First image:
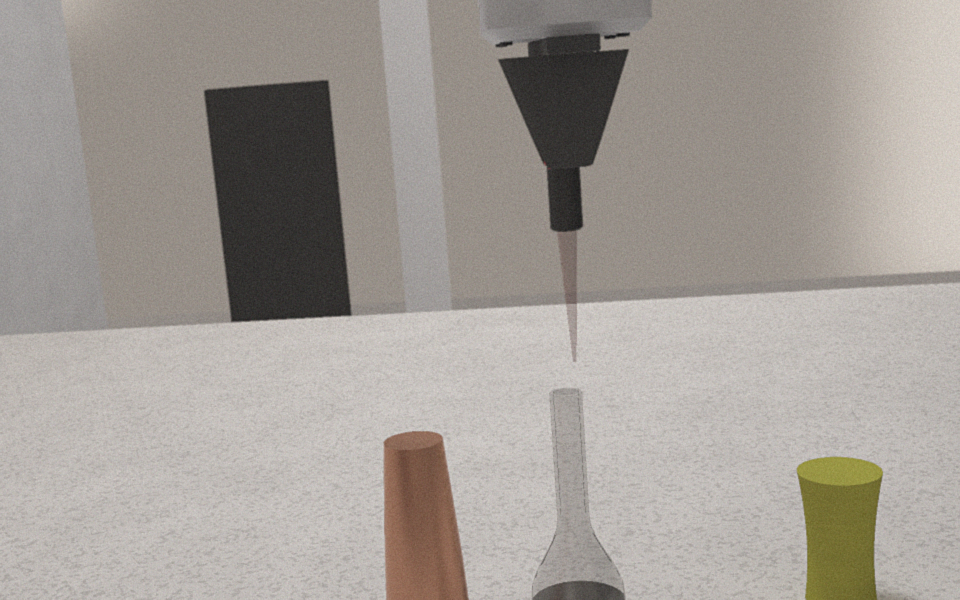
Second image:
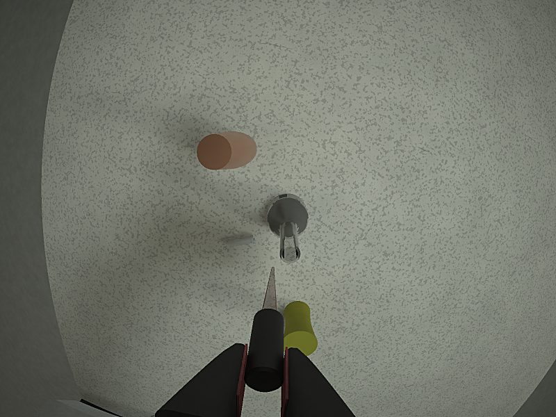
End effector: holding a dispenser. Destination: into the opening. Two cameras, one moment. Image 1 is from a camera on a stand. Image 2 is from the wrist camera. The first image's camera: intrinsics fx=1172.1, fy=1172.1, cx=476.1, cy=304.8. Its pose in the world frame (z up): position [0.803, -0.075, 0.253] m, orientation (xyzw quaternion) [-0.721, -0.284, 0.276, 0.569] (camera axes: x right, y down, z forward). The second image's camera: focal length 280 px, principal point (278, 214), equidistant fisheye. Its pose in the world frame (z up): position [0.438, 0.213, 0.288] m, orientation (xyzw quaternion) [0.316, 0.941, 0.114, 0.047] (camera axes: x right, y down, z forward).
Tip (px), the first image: (574, 361)
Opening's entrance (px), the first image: (565, 391)
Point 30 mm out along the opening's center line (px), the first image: (561, 322)
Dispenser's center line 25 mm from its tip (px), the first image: (571, 301)
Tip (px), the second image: (272, 267)
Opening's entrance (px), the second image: (290, 254)
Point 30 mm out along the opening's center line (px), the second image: (291, 274)
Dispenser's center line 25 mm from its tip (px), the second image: (271, 287)
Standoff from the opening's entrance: 15.6 mm
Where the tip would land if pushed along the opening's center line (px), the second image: (273, 257)
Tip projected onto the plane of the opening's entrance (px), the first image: (576, 398)
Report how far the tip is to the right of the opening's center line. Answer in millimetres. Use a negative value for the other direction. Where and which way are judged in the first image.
+4.5
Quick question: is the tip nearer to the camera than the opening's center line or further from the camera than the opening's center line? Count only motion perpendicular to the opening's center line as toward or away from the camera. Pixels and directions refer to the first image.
Nearer
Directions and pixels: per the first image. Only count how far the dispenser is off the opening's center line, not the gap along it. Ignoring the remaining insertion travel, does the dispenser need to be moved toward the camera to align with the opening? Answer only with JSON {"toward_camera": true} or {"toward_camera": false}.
{"toward_camera": false}
